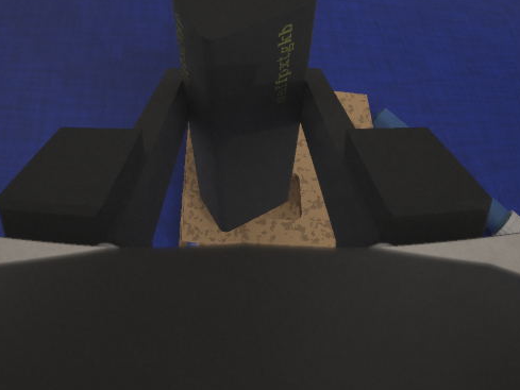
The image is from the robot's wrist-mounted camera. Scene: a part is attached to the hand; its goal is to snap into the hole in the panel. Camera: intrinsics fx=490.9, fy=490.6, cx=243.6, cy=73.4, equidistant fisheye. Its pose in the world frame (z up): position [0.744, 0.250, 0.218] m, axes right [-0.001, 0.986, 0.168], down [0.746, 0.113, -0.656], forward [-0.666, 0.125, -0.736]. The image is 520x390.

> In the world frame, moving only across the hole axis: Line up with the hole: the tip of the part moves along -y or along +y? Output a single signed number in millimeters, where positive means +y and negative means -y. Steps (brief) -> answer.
Move right ≈ 6.9 mm, along [0.34, 0.94, 0.00]
Move to the far side ≈ 6.8 mm, along [-0.94, 0.34, 0.00]
y: 6.9 × 0.94 + 6.8 × 0.34 = 8.8 mm
Final answer: +8.8
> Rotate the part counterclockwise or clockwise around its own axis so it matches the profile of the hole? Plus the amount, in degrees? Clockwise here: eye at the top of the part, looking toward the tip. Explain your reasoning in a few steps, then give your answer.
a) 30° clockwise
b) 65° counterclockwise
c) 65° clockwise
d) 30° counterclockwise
Across its tip, its midline runs from (209, 212) to (277, 179)
Matched to the hole, that would run from (205, 195) to (282, 195)
So it's rolled about 30° counterclockwise
Final answer: a
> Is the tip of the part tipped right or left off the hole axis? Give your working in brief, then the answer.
Tip at (244, 195)
50 mm back along its center line: (244, 121)
If it were straight, that would be at (270, 124)
The difference has a component of 25.6 px left
At about 3.13 px/mm, that's 25.6 / 3.13 = 8.2 mm
Its top leans asin(8.2 / 50) = 9° that way, so its tip points right
Final answer: Right
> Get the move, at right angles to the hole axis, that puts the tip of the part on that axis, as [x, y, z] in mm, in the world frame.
[-4.1, 8.8, 0.0]
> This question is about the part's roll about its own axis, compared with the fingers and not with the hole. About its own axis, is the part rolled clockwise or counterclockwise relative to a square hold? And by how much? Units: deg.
30° counterclockwise
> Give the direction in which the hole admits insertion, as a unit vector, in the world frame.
[0.00, 0.00, -1.00]
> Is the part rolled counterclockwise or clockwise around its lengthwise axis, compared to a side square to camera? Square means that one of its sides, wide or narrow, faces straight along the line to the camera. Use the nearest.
Counterclockwise
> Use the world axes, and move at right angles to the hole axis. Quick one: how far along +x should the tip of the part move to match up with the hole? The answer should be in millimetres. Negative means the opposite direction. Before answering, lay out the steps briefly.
Move right ≈ 6.9 mm, along [0.34, 0.94, 0.00]
Move to the far side ≈ 6.8 mm, along [-0.94, 0.34, 0.00]
x: 6.9 × 0.34 + 6.8 × -0.94 = -4.0 mm
Final answer: -4.0
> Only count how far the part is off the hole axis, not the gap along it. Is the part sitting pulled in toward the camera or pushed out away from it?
Pulled in toward the camera, 6.8 mm.
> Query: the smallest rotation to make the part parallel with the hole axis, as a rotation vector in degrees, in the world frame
[-10, 1, 0]
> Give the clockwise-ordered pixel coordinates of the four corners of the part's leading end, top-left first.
(197, 191), (263, 159), (291, 199), (222, 234)
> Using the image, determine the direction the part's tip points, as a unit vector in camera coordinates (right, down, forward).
[0.00, 0.68, 0.74]
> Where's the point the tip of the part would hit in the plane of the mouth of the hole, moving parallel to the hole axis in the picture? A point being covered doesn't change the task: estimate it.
(242, 200)
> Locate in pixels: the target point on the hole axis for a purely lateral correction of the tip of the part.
(265, 188)
